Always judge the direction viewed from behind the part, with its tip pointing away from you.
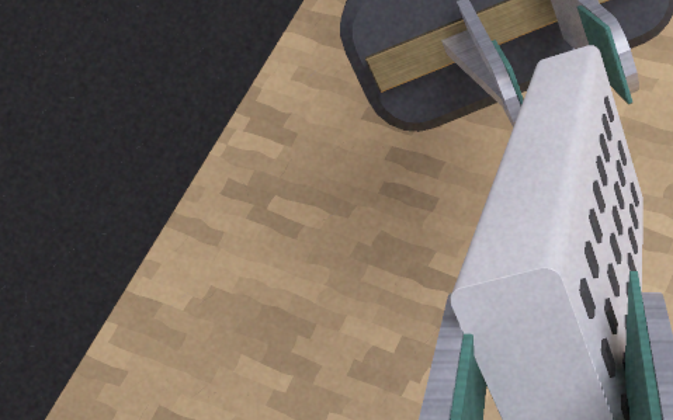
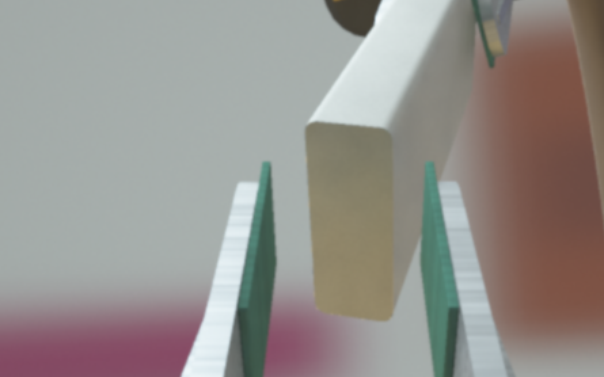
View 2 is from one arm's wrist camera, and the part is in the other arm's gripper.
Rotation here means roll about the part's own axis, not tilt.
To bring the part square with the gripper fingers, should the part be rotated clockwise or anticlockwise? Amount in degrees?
18.1 deg clockwise
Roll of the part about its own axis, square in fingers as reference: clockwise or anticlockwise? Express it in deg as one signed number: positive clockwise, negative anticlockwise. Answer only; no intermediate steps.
-18.1
